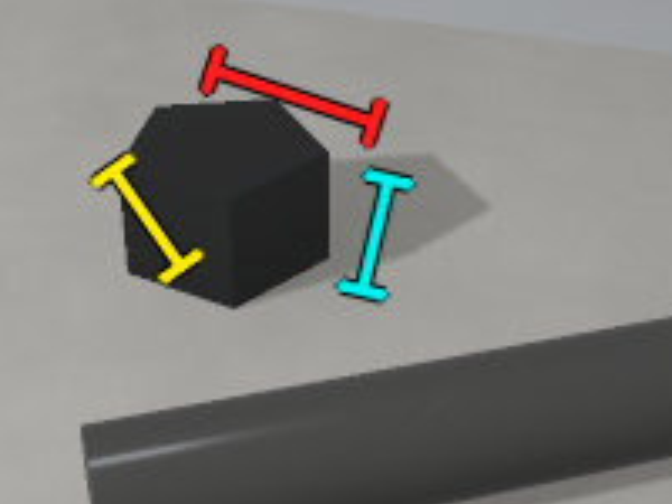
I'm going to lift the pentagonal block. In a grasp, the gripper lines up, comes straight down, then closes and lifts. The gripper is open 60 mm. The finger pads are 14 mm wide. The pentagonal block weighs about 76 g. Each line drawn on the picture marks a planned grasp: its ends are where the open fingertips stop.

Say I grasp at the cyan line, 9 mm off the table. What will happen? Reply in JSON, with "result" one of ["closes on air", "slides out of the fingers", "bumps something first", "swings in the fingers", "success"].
{"result": "closes on air"}
